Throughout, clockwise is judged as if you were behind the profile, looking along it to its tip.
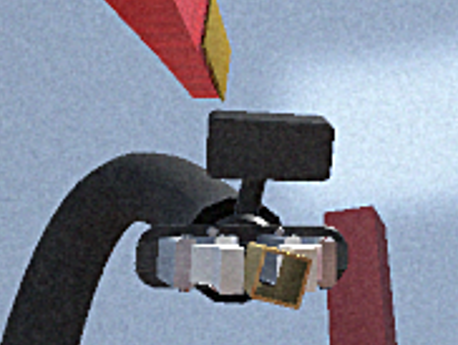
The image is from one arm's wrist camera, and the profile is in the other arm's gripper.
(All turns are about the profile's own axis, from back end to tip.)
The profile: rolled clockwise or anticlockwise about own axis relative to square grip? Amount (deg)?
14° anticlockwise
